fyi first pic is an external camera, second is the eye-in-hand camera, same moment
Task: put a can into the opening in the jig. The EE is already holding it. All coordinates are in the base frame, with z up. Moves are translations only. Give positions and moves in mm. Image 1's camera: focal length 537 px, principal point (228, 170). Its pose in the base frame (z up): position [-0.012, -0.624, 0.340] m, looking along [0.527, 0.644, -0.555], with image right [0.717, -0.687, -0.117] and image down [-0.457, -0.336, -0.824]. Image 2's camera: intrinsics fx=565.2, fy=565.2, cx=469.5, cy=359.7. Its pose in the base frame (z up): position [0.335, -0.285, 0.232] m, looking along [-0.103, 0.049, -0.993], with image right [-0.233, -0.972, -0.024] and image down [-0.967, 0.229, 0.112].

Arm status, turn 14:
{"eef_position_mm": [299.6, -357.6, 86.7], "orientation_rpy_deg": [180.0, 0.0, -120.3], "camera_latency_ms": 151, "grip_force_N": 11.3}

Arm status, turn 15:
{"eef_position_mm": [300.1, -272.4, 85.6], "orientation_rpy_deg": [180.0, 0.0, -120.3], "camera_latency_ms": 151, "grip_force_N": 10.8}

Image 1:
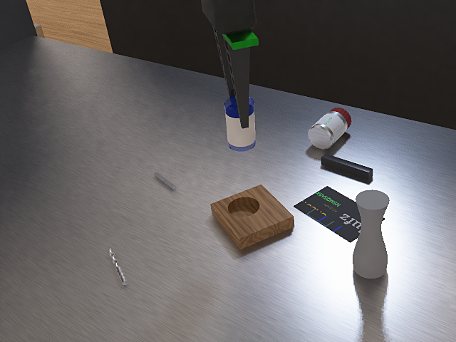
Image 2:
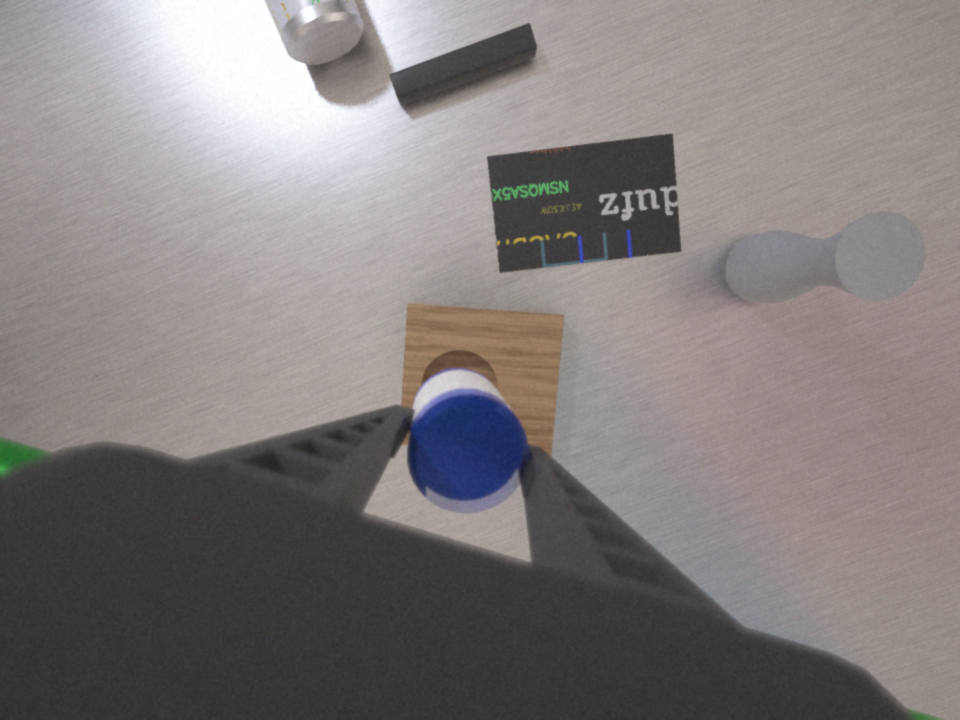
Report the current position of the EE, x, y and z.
[300.1, -272.4, 85.6]
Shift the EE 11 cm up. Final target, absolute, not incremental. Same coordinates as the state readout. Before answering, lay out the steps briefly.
Now at [300.1, -272.4, 85.6]
Move by [0.0, 0.0, 110.0]
x: 300.1 + 0.0 = 300.1
y: -272.4 + 0.0 = -272.4
z: 85.6 + 110.0 = 195.6
=> [300.1, -272.4, 195.6]
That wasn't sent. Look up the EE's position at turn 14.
[299.6, -357.6, 86.7]
